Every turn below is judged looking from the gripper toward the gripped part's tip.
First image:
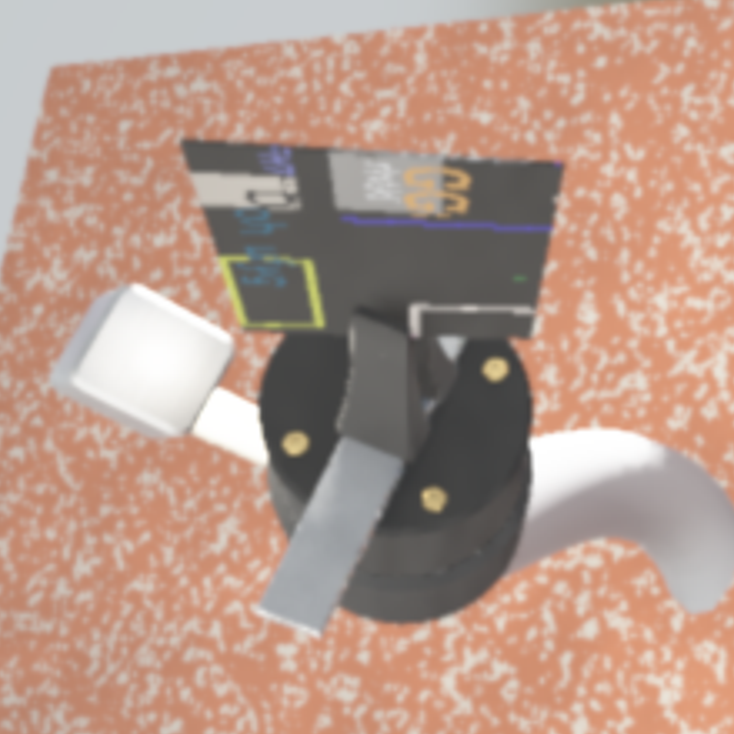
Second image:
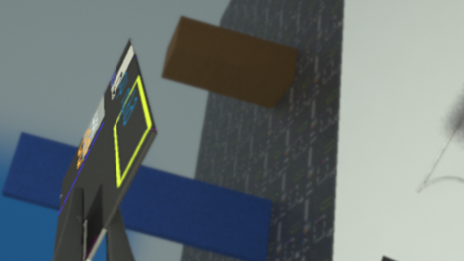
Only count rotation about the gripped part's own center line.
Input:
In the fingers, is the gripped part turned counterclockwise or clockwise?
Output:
Clockwise

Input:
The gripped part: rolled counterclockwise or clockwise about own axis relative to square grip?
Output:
Clockwise
